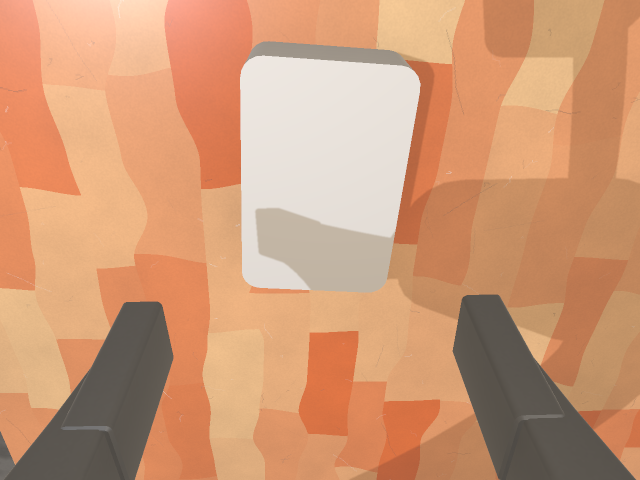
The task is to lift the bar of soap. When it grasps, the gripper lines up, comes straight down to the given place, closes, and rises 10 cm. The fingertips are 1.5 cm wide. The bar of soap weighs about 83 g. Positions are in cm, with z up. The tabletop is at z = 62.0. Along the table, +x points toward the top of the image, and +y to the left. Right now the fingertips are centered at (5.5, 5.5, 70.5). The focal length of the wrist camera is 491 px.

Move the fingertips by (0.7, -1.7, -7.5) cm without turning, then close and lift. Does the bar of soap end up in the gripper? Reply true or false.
false

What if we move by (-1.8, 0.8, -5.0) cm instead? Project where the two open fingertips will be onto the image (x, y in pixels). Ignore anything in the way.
(188, 272) and (385, 268)

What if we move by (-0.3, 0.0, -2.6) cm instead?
(192, 276) and (431, 271)

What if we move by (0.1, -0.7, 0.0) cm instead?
(198, 327) and (486, 321)
